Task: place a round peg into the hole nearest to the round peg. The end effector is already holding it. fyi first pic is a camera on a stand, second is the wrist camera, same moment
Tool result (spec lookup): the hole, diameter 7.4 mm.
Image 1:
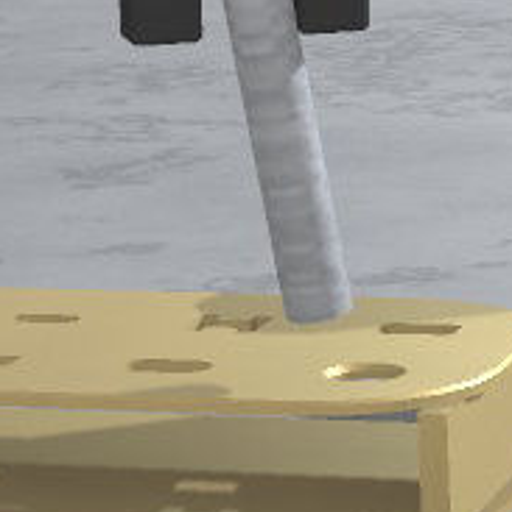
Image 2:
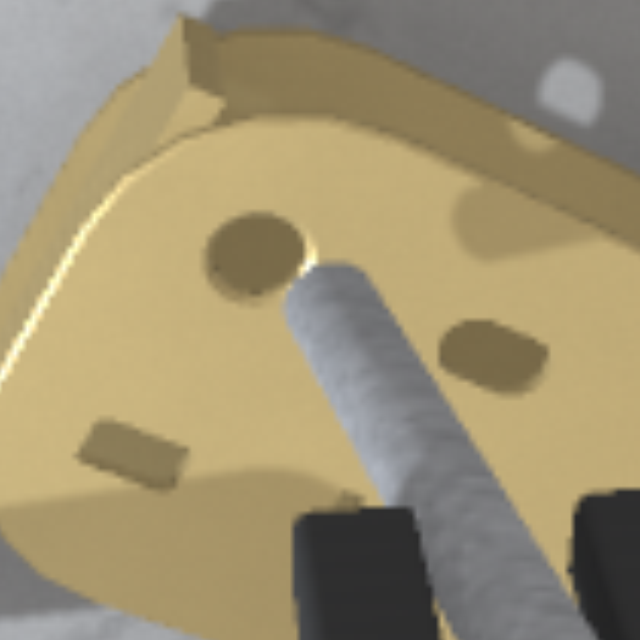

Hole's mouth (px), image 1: (364, 372)
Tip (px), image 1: (319, 311)
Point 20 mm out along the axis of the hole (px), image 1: (356, 181)
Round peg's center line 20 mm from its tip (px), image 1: (282, 127)
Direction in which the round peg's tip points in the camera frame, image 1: [0.20, 0.96, 0.19]
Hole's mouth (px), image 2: (259, 259)
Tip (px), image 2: (329, 302)
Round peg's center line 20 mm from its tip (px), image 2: (413, 446)
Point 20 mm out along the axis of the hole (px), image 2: (284, 415)
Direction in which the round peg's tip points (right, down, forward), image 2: [-0.17, -0.46, 0.87]
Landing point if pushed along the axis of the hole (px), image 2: (319, 254)
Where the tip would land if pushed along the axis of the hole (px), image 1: (321, 376)
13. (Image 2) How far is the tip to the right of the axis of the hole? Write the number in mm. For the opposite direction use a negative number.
5
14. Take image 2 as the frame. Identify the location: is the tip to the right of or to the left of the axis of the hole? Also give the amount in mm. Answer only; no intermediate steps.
Right, 5 mm
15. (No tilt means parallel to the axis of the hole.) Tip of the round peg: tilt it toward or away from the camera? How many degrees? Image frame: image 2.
Toward, 3°
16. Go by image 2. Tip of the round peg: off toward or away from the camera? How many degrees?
Away, 3°
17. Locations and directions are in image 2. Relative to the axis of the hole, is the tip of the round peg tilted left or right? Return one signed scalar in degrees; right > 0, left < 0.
-10
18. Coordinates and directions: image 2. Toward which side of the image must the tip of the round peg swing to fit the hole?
Right
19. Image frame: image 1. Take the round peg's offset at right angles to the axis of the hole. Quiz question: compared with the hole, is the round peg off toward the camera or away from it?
Toward it
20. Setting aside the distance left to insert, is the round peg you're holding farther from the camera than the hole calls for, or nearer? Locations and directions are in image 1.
Nearer
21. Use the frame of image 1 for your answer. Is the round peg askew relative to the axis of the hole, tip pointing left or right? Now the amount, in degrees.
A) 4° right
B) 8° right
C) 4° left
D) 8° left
B
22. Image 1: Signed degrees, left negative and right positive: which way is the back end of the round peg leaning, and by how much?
-8°
